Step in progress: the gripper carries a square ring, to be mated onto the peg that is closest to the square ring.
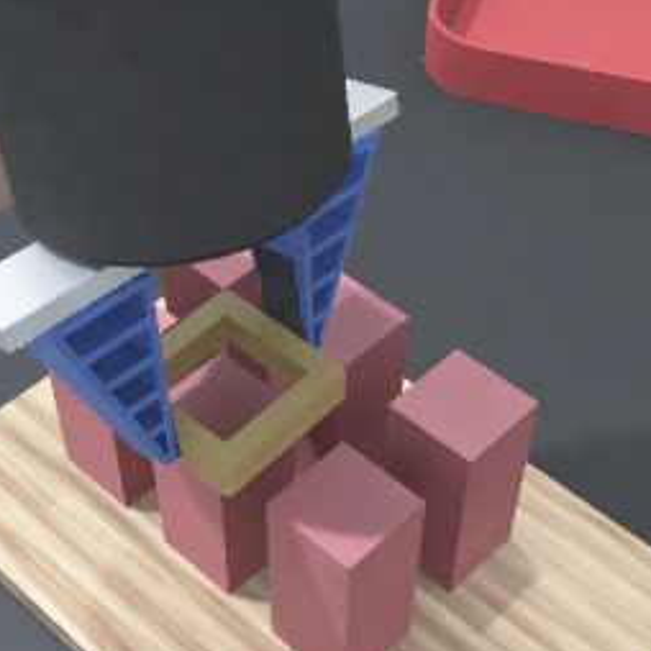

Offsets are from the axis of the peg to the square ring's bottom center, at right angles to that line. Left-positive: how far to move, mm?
2 mm

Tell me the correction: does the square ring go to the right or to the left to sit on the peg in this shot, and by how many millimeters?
To the left, 2 millimeters

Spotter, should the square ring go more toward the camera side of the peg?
No

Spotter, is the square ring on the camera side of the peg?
Yes

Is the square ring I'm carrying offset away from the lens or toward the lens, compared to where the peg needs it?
It's offset toward the lens.
